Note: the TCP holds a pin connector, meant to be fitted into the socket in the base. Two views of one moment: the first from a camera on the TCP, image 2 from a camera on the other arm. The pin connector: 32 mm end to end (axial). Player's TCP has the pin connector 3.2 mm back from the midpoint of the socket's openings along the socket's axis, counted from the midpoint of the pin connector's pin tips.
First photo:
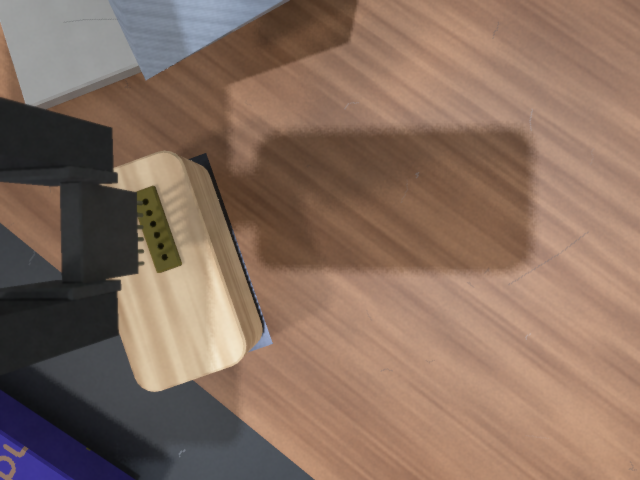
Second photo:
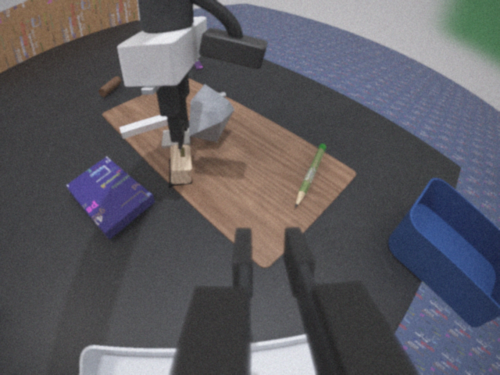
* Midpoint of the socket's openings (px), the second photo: (182, 151)
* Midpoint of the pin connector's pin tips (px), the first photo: (141, 233)

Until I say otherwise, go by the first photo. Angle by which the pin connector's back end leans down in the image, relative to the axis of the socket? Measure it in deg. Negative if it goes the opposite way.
0

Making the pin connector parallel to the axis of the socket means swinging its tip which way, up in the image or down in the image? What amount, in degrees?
0°

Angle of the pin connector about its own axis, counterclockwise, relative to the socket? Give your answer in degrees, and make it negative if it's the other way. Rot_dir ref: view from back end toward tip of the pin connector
-18

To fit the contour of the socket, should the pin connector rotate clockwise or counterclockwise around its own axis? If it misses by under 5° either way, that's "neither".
Counterclockwise
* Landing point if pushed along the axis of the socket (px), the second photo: (181, 151)

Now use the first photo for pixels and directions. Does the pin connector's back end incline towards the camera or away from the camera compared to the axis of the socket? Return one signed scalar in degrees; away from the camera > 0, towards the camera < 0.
0
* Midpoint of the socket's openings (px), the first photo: (154, 229)
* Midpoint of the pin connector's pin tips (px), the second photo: (181, 149)
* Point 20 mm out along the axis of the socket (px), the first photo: (118, 228)

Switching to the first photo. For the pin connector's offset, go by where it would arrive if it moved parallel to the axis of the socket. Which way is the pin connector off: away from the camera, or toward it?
away

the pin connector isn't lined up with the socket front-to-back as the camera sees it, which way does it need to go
forward, toward the camera
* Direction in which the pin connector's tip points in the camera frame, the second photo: [-0.19, 0.68, 0.71]
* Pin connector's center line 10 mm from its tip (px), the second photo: (181, 143)
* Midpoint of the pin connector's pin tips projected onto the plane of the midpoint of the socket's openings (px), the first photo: (146, 233)
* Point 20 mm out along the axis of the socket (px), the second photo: (183, 139)

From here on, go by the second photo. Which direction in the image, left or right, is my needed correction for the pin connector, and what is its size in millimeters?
Right, 2.0 mm

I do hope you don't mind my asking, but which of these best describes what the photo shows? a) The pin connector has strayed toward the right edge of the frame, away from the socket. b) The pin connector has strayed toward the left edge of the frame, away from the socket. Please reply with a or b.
b
